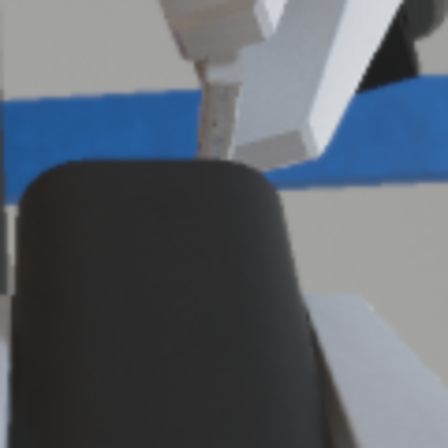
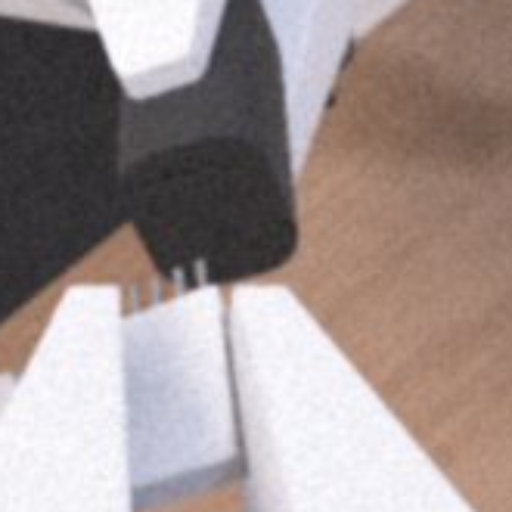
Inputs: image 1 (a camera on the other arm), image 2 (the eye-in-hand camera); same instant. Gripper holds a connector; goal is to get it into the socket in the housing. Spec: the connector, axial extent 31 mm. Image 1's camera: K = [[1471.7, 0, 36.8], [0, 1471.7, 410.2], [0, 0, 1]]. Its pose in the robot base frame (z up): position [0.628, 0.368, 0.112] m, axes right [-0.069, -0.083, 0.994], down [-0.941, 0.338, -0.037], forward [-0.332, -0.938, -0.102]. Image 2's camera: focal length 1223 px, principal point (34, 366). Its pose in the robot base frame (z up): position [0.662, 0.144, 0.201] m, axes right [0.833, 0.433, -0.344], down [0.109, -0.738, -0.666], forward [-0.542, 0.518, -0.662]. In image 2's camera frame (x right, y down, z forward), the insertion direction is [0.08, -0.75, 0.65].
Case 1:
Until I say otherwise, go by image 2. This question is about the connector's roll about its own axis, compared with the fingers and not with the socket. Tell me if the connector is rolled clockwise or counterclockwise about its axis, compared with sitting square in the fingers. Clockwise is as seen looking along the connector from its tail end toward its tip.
Counterclockwise
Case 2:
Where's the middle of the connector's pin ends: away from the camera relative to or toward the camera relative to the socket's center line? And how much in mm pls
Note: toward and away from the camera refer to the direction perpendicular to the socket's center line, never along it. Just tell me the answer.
0 mm
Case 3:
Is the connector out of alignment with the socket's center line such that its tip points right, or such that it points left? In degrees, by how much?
Left, 3 degrees
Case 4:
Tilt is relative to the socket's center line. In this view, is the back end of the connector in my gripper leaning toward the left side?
No
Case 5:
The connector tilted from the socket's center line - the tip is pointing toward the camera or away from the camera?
Away
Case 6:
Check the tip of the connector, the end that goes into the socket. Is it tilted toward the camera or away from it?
Away from it
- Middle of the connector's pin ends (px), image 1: (215, 172)
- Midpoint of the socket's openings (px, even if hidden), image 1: (228, 257)
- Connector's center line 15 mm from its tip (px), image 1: (221, 82)
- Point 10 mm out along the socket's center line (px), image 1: (219, 195)
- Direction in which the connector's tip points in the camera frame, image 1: [-0.12, 0.73, -0.67]
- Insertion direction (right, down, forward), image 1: [-0.01, 0.66, -0.75]
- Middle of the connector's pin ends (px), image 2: (167, 275)
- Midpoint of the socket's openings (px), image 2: (179, 176)
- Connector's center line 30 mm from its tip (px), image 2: (184, 475)
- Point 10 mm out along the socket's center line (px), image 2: (179, 235)
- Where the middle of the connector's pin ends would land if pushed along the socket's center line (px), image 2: (168, 177)
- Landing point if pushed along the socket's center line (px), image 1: (230, 269)
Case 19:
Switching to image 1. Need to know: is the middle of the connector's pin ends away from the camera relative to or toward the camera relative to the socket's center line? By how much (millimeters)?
Away, 1 mm
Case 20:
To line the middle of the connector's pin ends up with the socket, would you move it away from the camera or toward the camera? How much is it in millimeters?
Toward, 1 mm
